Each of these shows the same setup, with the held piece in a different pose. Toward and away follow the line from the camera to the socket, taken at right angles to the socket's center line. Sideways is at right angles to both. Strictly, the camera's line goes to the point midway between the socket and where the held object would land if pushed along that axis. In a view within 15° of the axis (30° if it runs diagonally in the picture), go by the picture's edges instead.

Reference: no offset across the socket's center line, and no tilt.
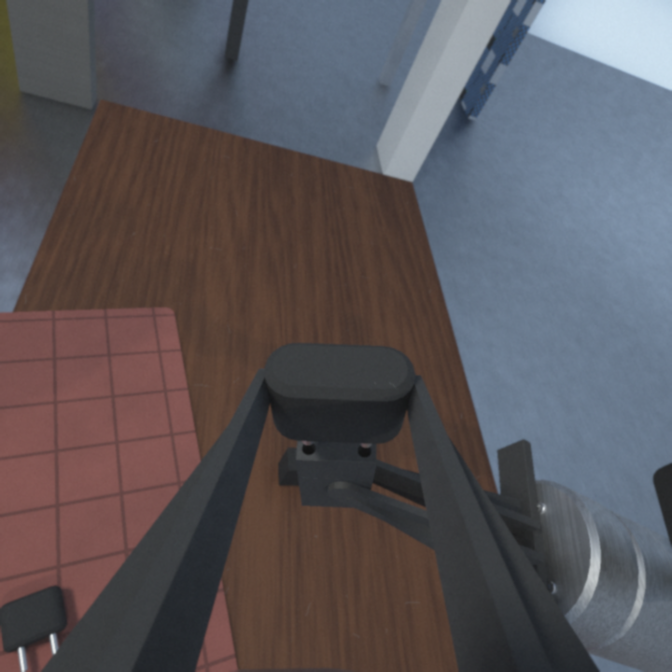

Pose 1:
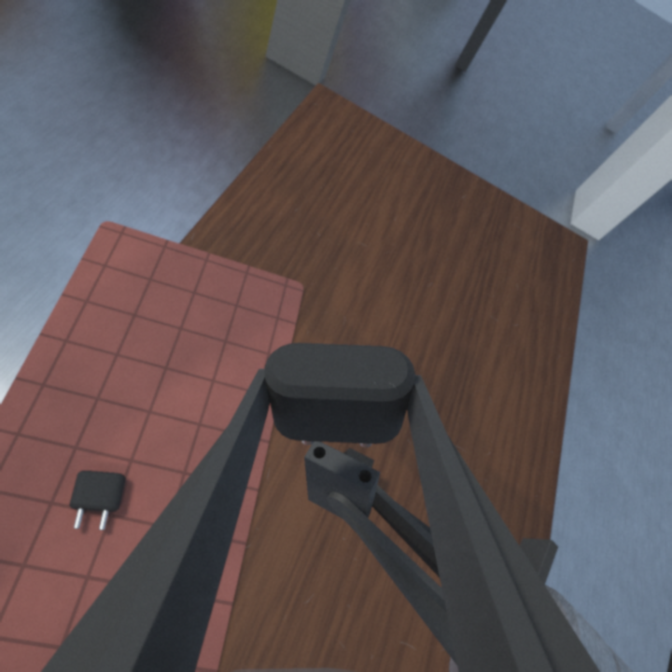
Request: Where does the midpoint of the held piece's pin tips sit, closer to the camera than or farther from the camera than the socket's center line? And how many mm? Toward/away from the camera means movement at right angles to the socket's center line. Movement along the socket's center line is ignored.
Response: 0.9 mm closer
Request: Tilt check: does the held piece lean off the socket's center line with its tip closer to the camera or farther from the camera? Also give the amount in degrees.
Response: 0°
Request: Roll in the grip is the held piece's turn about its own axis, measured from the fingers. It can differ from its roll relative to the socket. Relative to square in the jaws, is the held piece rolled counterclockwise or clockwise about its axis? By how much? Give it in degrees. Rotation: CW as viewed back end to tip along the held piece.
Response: 0°
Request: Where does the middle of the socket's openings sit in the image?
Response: (341, 464)
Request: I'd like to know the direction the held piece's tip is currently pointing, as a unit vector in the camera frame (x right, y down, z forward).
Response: [-0.01, 0.59, 0.81]
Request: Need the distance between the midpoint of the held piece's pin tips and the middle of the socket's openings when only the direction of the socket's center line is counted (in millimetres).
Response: 22.3

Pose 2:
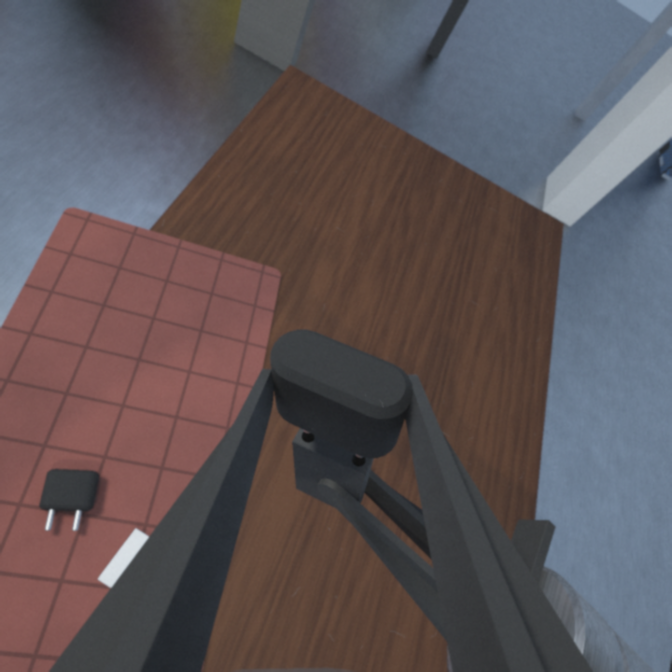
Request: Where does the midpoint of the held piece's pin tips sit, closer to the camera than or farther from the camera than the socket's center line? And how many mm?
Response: 0.1 mm farther
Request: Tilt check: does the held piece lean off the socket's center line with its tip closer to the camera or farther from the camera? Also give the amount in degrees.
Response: 0°
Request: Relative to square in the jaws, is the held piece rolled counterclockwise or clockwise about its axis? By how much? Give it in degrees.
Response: 23° clockwise
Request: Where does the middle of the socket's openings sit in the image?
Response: (333, 447)
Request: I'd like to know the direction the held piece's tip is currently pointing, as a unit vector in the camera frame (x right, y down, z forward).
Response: [-0.04, 0.58, 0.82]
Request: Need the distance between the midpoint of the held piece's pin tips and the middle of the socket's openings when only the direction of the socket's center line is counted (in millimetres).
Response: 6.6

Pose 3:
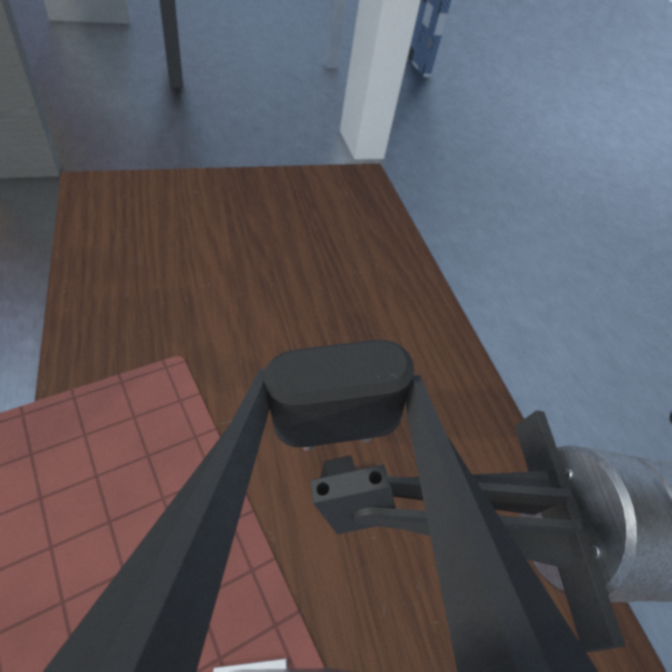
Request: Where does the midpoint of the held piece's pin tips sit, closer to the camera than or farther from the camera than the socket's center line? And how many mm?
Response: 7.7 mm farther
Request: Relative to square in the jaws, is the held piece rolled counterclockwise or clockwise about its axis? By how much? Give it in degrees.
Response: 11° counterclockwise
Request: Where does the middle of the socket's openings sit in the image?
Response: (348, 483)
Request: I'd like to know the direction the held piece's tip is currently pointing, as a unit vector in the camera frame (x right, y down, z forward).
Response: [-0.01, 0.59, 0.81]
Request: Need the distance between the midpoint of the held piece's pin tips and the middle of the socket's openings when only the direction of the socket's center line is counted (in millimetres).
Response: 19.7

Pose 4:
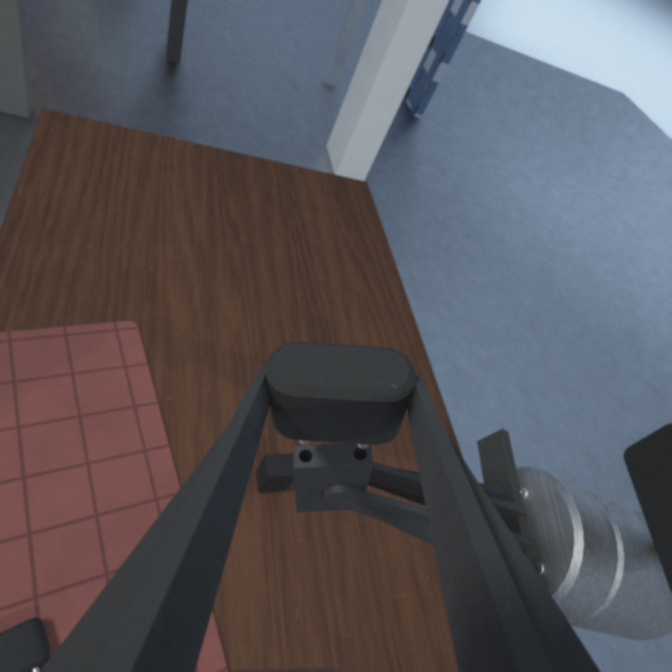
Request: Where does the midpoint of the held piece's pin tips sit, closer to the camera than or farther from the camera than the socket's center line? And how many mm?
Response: 0.1 mm farther
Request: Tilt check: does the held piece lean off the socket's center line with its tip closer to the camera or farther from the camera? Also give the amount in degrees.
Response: 0°
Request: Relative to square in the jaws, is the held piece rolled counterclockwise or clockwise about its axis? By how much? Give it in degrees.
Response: 1° clockwise
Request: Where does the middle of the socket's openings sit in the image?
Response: (333, 454)
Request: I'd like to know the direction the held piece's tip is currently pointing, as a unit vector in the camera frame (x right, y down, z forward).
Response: [-0.04, 0.59, 0.81]
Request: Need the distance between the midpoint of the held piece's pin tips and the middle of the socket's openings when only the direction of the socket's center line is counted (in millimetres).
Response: 11.2

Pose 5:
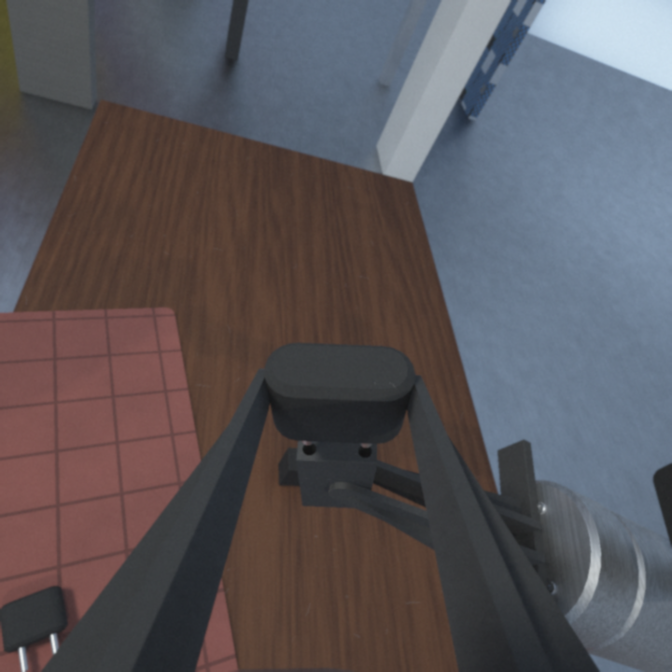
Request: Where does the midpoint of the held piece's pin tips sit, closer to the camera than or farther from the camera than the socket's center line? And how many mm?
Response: 0.0 mm
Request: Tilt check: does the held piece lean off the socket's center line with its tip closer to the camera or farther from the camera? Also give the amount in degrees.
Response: 0°
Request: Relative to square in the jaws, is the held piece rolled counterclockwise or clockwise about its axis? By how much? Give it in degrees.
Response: 0°
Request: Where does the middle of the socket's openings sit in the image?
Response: (337, 450)
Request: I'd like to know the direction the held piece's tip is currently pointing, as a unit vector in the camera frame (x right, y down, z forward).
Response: [-0.01, 0.59, 0.81]
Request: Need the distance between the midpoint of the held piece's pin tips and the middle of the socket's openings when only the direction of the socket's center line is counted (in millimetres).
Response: 7.5

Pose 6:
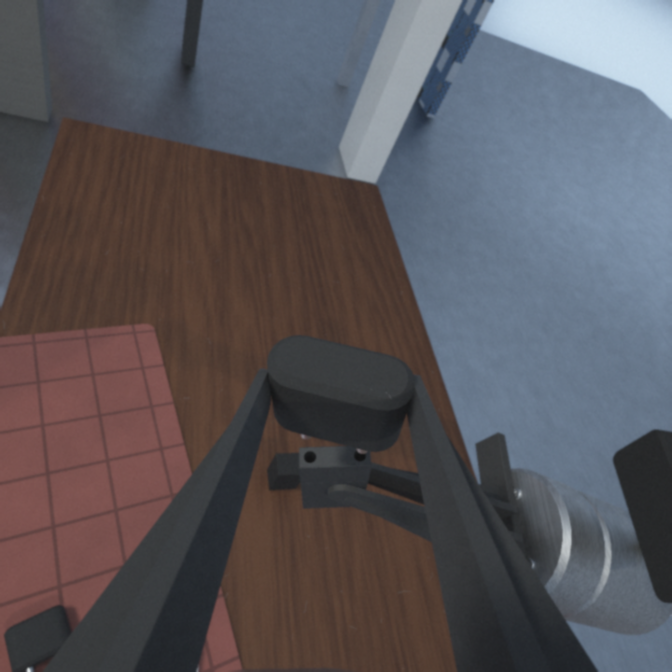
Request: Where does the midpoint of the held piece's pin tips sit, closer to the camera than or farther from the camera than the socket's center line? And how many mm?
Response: 5.8 mm closer
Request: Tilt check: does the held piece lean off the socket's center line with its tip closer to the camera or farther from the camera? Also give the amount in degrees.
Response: 0°
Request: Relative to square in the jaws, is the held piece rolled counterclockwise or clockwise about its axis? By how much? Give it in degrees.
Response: 12° clockwise
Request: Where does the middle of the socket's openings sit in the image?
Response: (335, 456)
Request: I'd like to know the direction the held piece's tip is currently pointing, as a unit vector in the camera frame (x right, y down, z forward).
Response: [-0.04, 0.59, 0.81]
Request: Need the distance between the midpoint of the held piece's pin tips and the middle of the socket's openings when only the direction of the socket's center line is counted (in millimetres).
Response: 27.1

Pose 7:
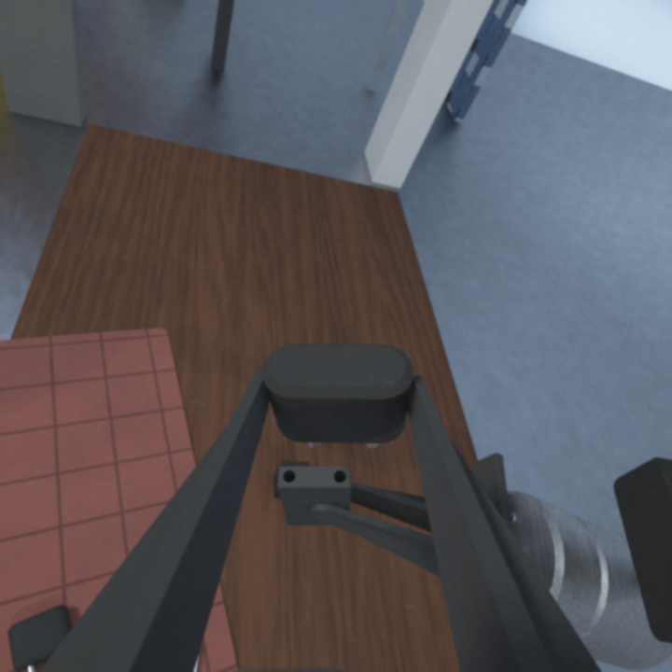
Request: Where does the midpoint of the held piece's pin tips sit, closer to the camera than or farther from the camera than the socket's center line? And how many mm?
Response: 0.2 mm farther
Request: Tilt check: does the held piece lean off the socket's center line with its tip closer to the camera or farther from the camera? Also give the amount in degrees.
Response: 1° closer
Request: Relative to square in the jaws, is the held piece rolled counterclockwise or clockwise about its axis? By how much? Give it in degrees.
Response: 0°
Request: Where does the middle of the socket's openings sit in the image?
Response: (314, 476)
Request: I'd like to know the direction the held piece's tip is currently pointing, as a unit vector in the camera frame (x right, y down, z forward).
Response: [0.04, 0.60, 0.80]
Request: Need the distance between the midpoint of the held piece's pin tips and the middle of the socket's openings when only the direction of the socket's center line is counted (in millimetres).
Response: 29.0
